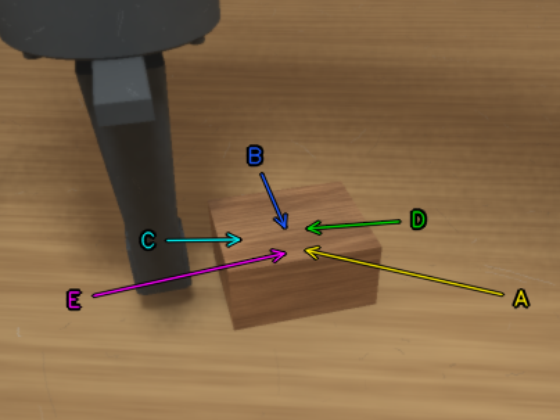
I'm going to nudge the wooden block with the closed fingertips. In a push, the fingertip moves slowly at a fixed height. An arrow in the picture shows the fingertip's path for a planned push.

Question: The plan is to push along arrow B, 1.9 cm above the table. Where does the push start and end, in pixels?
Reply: From (261, 174) to (284, 226)

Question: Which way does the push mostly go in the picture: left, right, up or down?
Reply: down

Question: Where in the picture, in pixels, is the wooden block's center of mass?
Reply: (290, 251)

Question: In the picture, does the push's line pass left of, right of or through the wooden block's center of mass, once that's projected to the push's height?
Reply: Through it

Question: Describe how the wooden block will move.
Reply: It slides along with almost no turn.
